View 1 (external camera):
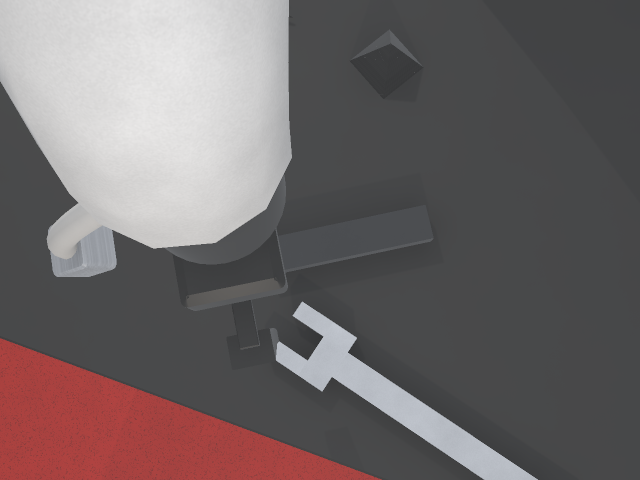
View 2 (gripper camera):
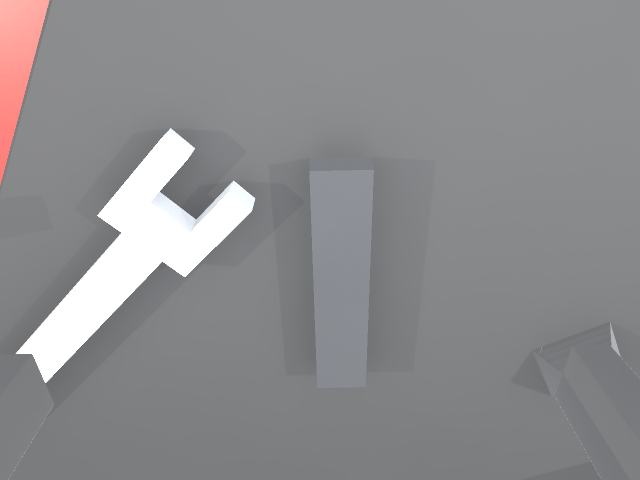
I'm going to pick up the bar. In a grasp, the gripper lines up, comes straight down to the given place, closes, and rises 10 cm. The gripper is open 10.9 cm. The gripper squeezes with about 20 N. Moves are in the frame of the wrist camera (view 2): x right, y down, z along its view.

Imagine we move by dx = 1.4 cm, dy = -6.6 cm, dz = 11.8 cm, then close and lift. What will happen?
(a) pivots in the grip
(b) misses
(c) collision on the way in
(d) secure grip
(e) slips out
d
